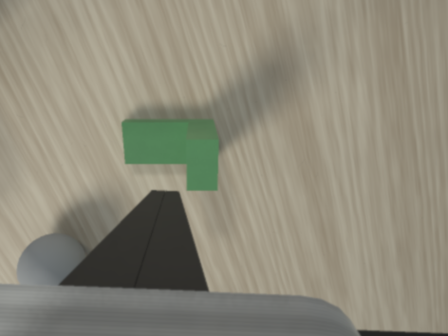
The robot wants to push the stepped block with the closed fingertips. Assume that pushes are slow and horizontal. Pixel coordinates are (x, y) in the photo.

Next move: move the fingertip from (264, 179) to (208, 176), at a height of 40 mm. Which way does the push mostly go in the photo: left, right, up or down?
left

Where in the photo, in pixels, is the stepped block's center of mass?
(185, 147)

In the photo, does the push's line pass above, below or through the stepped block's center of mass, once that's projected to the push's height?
Below it

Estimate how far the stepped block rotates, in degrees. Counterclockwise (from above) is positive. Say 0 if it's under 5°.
-8
